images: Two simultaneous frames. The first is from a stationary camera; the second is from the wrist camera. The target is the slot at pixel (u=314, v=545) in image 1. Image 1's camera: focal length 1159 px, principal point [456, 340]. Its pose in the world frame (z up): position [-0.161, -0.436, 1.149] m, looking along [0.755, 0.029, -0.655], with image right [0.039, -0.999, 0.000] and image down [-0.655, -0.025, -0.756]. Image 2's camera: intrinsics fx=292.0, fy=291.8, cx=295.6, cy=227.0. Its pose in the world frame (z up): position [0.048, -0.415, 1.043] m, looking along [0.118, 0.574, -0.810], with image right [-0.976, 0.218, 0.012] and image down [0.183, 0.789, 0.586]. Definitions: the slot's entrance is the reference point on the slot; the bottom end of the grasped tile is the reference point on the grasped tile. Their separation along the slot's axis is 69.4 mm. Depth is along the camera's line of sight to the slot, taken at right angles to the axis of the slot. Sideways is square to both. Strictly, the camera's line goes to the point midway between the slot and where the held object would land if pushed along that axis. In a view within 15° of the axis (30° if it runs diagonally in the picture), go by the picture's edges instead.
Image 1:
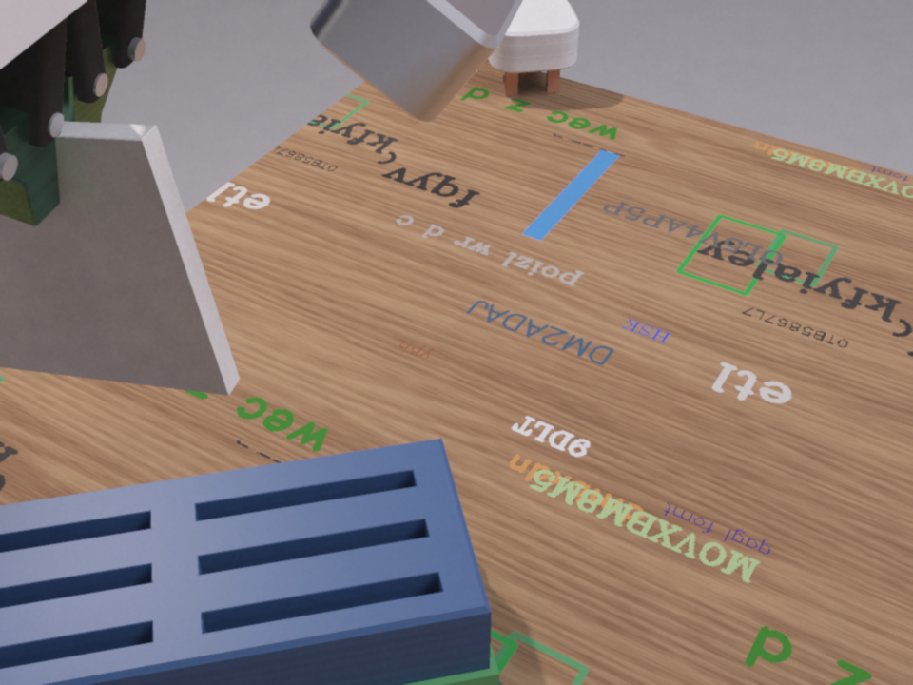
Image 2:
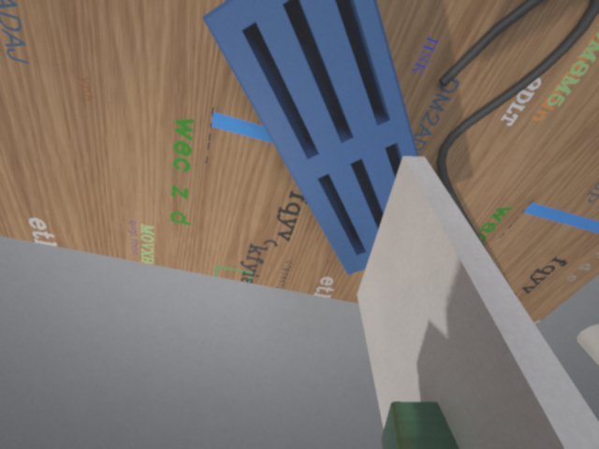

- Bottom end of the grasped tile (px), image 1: [115, 373]
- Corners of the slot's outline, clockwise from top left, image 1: [198, 555], [424, 518], [429, 536], [199, 574]
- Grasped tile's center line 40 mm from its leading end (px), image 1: [55, 229]
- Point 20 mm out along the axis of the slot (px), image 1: [308, 497]
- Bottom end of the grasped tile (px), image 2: [383, 240]
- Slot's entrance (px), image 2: [322, 79]
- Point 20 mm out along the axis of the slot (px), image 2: [326, 87]
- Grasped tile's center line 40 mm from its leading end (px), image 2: [424, 366]
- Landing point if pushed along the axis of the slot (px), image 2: [349, 157]
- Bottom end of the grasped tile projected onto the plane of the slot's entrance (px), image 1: [165, 563]
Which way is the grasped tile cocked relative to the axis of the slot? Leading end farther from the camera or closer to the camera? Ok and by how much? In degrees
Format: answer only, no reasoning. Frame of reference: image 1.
Closer, 4°
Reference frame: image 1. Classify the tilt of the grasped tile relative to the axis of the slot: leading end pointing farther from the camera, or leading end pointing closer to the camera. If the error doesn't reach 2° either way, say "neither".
Closer
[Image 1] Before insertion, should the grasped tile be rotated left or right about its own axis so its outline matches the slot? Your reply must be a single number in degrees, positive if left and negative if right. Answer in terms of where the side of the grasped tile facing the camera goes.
-29
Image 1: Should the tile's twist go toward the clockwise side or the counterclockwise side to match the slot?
counterclockwise
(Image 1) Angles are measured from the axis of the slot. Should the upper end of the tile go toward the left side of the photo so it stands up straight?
No
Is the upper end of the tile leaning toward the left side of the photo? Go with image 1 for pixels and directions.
Yes
